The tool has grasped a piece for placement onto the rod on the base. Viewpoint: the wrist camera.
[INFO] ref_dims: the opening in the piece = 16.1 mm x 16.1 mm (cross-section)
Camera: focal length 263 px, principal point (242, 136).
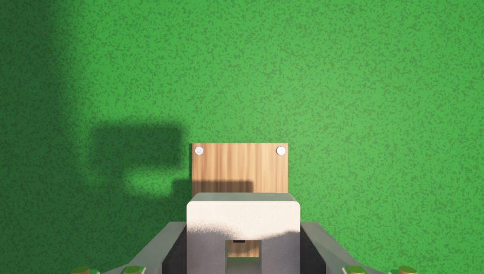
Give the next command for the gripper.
It's lined up and straight, so guide it straight on.
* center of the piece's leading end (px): (243, 241)
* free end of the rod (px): (238, 236)
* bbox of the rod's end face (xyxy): [233, 231, 244, 242]
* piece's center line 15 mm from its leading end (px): (243, 254)
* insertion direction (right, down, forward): [0.00, 0.00, 1.00]
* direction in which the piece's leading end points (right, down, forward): [0.00, 0.01, 1.00]
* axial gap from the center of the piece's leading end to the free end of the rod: 6.1 mm
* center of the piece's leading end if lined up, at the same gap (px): (238, 241)
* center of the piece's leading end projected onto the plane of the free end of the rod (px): (243, 237)
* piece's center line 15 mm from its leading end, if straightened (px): (243, 254)
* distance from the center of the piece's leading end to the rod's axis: 2.3 mm
